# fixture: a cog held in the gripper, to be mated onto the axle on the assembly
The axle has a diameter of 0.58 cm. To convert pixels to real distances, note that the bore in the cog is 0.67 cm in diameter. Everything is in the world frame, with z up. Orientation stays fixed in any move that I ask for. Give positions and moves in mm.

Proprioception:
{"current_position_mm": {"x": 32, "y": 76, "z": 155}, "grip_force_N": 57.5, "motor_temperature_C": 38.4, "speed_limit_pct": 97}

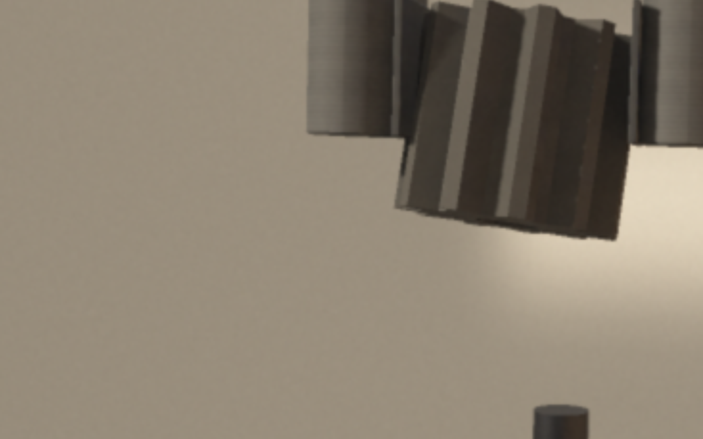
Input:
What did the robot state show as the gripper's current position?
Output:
{"x": 32, "y": 76, "z": 155}
